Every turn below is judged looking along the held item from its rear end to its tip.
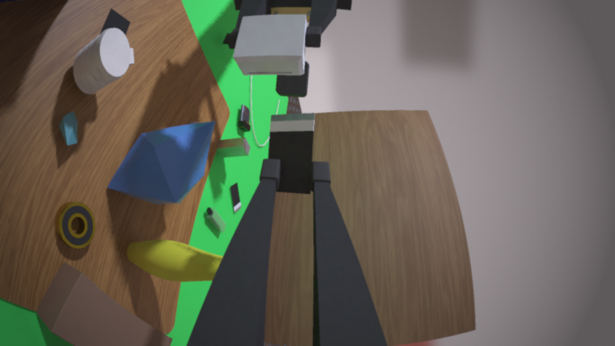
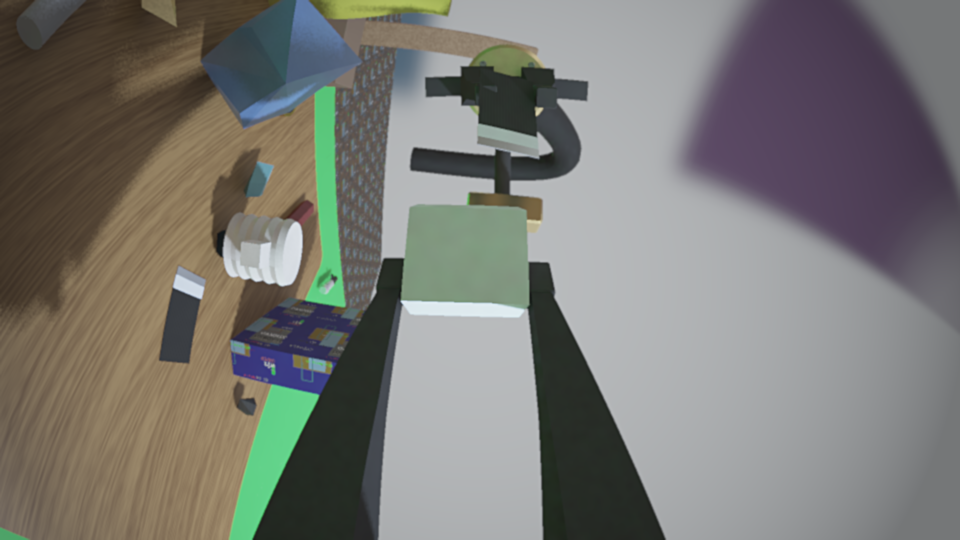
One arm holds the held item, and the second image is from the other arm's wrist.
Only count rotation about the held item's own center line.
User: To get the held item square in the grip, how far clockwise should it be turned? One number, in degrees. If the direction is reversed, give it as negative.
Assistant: +19
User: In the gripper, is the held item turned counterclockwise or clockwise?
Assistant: counterclockwise
